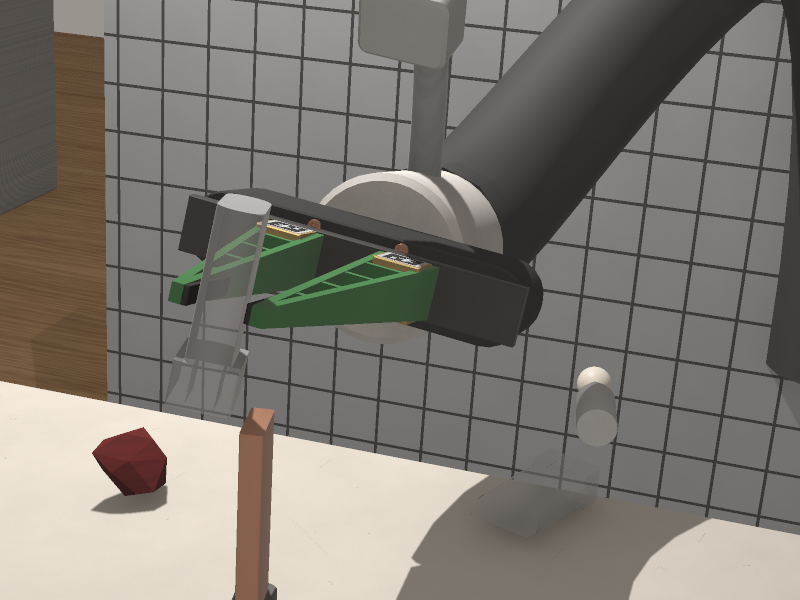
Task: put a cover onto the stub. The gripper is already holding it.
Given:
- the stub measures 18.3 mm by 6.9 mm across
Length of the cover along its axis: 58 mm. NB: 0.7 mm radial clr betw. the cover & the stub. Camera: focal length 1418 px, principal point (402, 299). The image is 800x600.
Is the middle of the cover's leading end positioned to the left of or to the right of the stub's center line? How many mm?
15.6 mm left
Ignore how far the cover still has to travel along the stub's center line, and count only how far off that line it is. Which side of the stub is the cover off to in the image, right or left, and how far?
Left, 15.6 mm
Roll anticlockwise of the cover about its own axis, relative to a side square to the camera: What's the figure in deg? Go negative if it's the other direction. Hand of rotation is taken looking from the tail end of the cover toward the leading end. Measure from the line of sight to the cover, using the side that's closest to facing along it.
-4
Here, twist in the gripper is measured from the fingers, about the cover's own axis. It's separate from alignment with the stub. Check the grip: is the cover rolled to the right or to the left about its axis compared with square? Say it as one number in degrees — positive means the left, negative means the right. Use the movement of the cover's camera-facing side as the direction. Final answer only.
-18
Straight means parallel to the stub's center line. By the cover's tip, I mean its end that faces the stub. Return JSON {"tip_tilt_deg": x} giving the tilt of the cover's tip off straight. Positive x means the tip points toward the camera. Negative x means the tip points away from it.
{"tip_tilt_deg": 8}
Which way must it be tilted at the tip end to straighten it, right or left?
right
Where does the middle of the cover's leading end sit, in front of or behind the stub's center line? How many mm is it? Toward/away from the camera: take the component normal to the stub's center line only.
5.9 mm behind
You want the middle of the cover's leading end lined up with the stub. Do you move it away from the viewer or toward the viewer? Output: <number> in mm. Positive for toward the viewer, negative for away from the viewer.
+5.9
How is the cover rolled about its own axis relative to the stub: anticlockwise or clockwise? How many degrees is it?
5° anticlockwise
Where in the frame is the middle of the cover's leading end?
(202, 399)
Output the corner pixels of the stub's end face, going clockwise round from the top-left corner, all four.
(251, 407), (275, 409), (263, 436), (238, 433)
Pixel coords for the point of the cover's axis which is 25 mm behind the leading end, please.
(220, 316)
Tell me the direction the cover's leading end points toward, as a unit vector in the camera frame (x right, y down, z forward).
[-0.23, 0.96, 0.18]
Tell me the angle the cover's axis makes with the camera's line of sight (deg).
74
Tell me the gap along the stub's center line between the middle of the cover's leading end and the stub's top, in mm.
3.9
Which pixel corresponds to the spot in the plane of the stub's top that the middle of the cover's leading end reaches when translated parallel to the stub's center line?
(202, 412)
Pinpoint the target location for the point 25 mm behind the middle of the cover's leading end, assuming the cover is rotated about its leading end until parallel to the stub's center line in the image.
(204, 318)
